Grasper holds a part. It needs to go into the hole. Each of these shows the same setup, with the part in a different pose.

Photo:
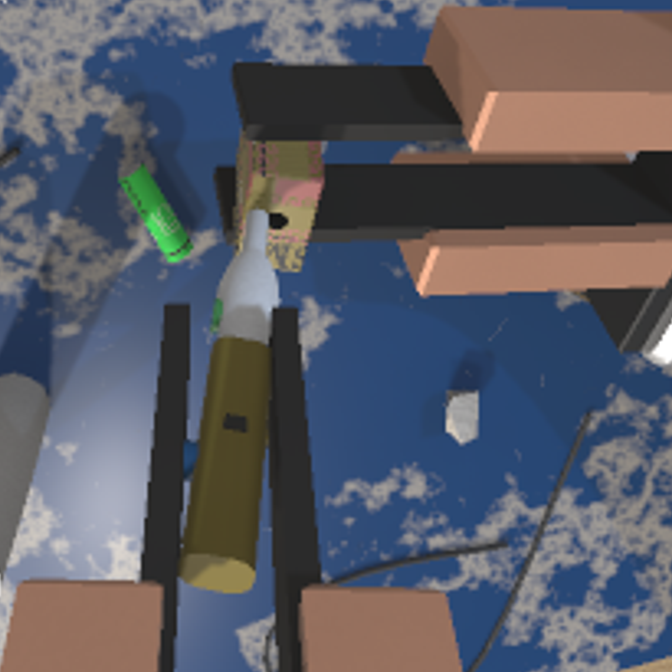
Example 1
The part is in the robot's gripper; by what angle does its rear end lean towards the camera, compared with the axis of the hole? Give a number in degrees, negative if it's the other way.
0
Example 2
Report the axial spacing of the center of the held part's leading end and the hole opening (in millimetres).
0.3 mm

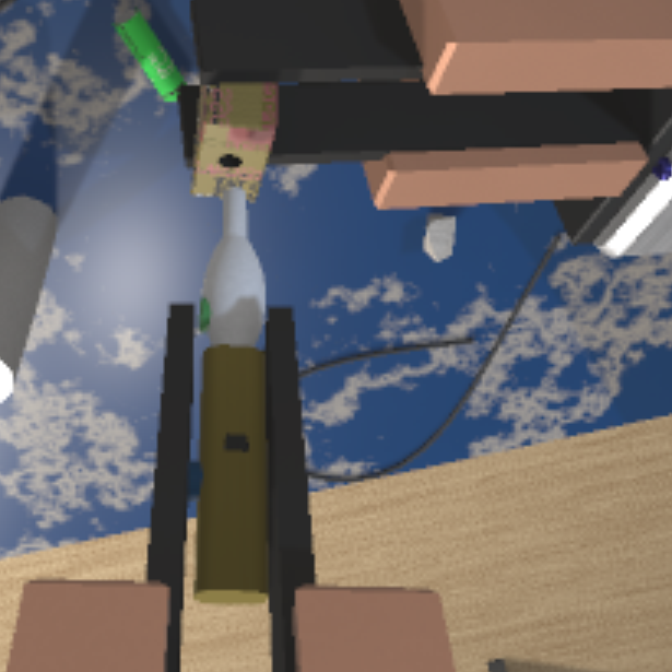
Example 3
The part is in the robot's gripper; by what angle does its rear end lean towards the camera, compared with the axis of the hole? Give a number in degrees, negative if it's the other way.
0
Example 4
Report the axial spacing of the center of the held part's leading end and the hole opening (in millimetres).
7.1 mm

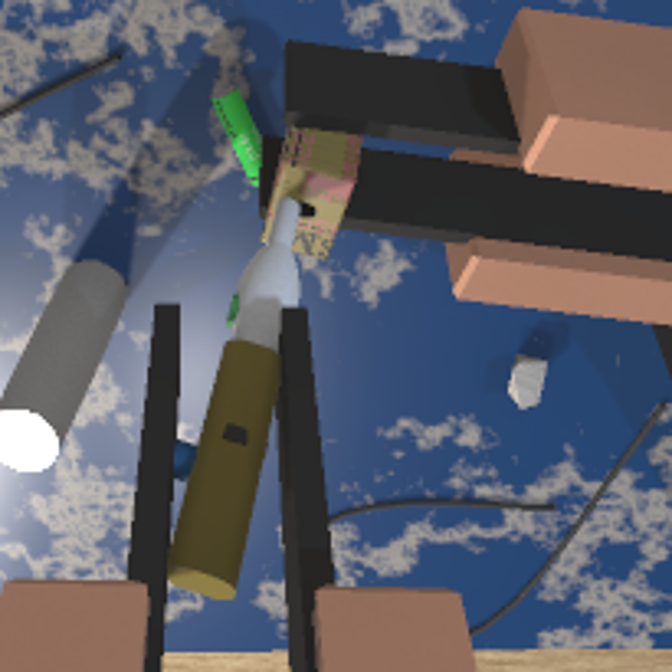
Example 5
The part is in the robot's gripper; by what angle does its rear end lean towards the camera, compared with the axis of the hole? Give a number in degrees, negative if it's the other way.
-2
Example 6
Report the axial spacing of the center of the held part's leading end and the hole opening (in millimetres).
0.2 mm
